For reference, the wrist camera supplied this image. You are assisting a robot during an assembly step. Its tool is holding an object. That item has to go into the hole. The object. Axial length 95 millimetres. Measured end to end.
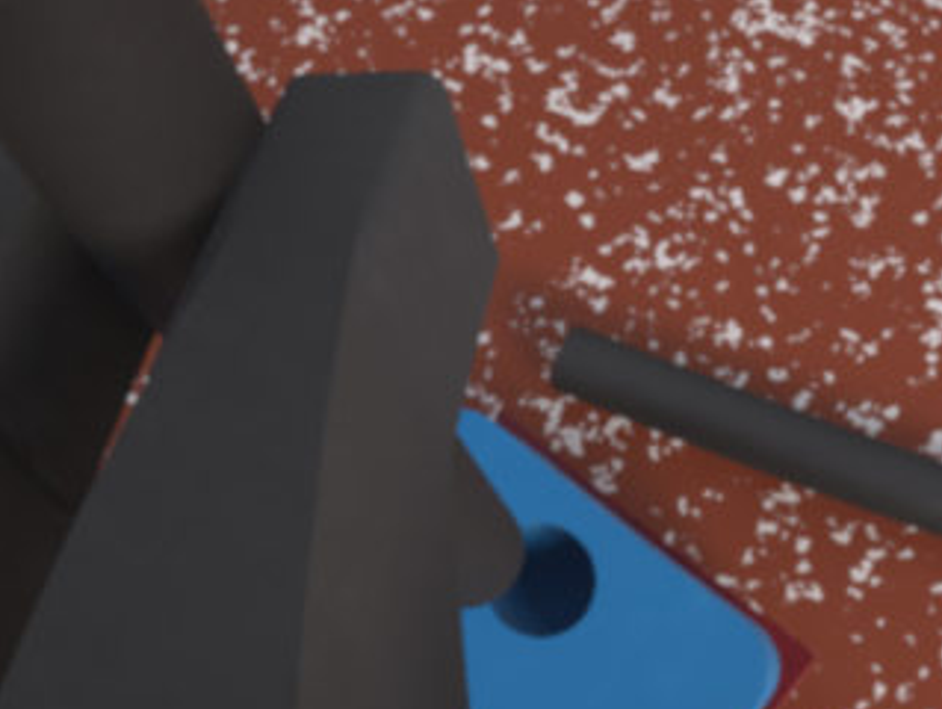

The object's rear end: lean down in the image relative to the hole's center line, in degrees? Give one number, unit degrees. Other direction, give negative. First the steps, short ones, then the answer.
Tip at (465, 550)
50 mm back along its center line: (300, 354)
If it were straight, that would be at (259, 477)
The difference has a component of 131.1 px up in the image
At about 12.8 px/mm, that's 131.1 / 12.8 = 10.2 mm
Its rear end leans asin(10.2 / 50) = 12° that way, so its tip points down in the image
=> -12

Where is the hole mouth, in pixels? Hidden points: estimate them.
(539, 580)

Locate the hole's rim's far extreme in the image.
(485, 563)

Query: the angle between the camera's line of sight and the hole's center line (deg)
16

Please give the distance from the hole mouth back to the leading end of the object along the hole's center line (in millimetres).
32.4

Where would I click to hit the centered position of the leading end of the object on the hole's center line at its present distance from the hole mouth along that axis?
(466, 558)

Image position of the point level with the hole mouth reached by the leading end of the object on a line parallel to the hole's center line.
(538, 573)

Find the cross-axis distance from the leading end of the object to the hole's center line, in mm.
1.0
